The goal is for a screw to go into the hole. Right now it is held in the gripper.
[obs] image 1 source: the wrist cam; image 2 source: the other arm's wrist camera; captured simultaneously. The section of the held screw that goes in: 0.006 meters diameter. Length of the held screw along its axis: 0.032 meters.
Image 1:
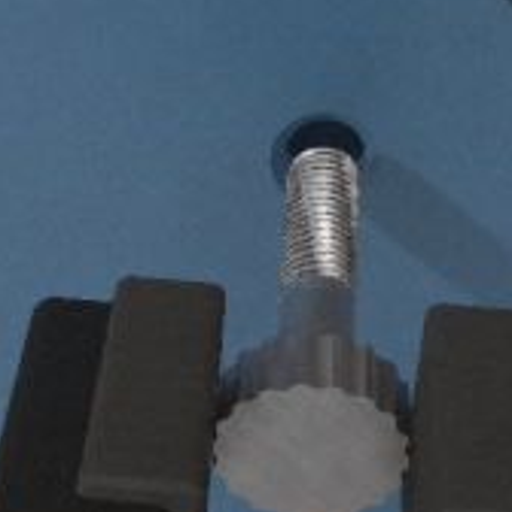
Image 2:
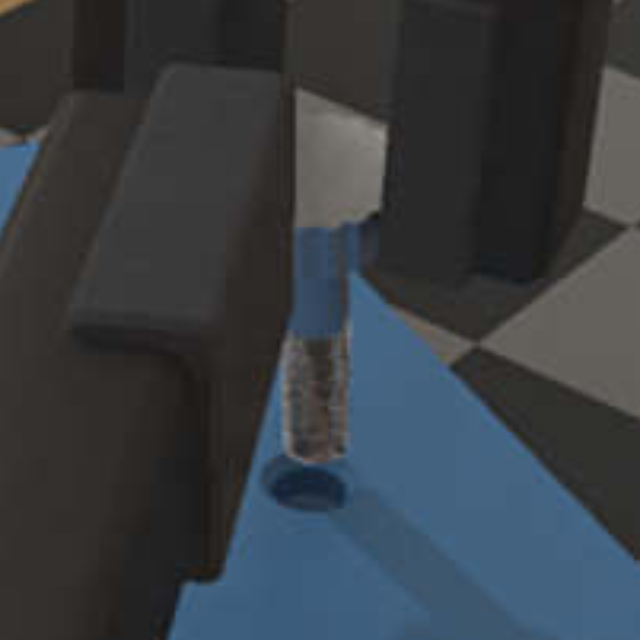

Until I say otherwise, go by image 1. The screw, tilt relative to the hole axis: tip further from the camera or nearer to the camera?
nearer

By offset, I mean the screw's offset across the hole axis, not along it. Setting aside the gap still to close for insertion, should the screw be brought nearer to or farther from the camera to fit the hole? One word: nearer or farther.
farther

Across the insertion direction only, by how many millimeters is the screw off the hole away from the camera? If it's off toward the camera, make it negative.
-0.8 mm

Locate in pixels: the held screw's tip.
(324,173)

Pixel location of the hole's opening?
(324,161)

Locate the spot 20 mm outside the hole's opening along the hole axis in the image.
(317,281)

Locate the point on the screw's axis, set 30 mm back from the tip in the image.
(311,434)

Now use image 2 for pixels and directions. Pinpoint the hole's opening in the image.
(310,480)

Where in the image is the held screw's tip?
(315,442)

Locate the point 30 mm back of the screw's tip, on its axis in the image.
(316,189)

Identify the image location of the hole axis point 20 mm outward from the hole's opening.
(324,292)

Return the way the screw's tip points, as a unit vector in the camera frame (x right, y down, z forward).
[-0.04, 0.75, 0.66]

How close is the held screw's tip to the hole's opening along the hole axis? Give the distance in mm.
3.7 mm

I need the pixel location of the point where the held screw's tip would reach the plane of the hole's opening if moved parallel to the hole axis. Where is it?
(313,475)

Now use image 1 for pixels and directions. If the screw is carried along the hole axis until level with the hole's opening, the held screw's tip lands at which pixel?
(325,153)
